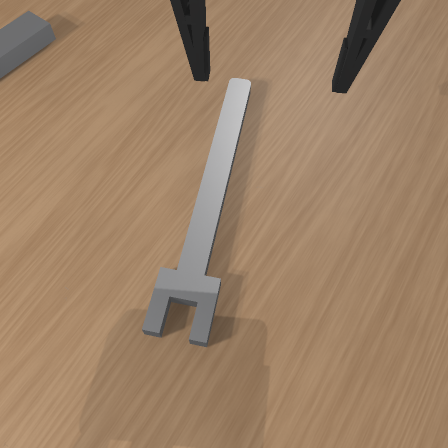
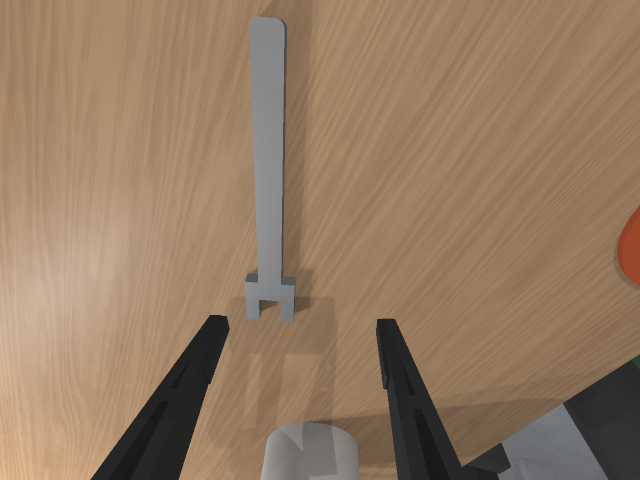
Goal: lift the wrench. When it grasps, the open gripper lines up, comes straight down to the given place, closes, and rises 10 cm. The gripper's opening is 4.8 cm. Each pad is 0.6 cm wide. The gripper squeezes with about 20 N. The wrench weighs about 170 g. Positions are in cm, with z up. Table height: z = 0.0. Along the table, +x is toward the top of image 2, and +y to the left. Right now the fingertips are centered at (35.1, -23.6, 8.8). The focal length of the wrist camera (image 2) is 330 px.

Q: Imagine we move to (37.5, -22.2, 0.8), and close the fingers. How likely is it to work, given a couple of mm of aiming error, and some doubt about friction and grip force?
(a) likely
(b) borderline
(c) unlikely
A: b

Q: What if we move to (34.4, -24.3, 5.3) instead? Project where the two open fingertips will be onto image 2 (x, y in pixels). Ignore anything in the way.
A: (269, 273) and (382, 275)
